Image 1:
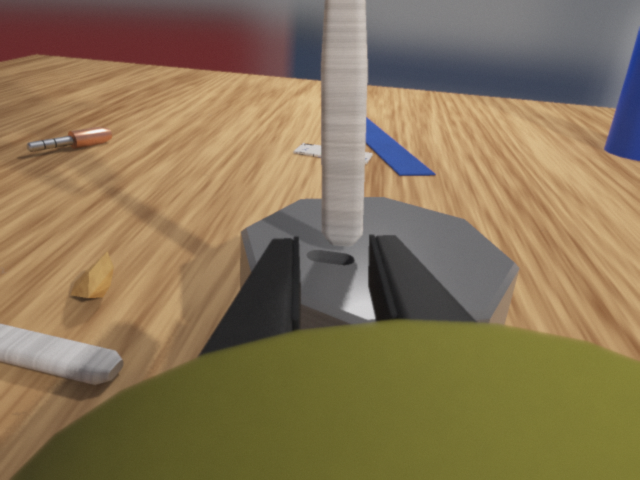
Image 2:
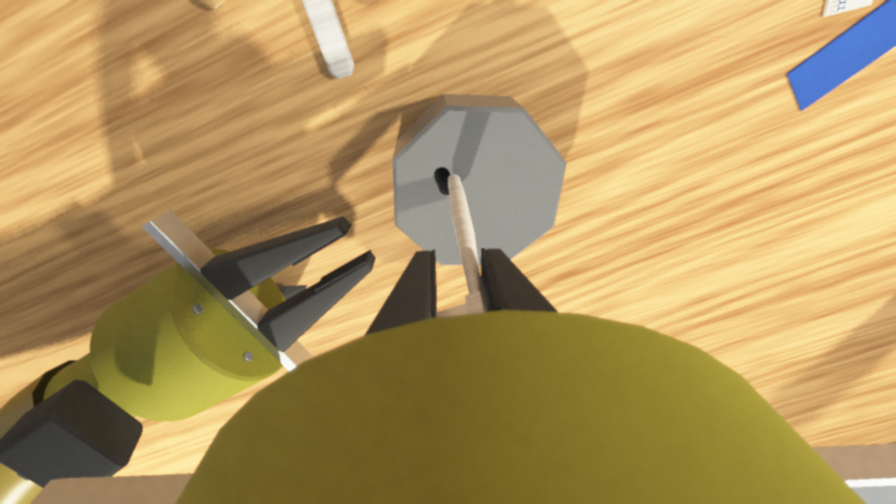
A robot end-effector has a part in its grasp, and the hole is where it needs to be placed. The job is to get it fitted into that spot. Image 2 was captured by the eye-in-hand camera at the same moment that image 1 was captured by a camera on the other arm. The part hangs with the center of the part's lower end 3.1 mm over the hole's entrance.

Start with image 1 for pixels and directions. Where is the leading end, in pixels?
(341, 243)
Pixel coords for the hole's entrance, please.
(330, 257)
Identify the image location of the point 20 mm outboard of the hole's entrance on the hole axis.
(335, 201)
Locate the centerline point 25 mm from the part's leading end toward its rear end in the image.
(342, 172)
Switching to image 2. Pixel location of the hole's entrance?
(444, 181)
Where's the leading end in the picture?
(456, 184)
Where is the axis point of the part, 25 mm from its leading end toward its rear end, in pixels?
(458, 200)
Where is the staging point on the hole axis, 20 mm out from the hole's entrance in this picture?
(446, 195)
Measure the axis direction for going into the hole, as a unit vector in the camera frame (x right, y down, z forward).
[-0.06, -0.51, 0.86]
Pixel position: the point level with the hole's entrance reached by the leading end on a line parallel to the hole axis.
(455, 182)
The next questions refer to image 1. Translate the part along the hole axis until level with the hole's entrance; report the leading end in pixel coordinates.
(341, 251)
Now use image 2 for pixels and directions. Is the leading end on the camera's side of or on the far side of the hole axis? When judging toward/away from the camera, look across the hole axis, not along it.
Far side
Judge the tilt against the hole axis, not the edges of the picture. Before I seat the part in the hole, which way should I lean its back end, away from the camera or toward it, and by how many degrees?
Away from the camera, by 5 degrees.
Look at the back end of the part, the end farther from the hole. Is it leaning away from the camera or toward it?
Toward it
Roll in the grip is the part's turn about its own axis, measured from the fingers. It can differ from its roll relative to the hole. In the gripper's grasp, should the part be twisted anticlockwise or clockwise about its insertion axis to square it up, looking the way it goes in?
Clockwise
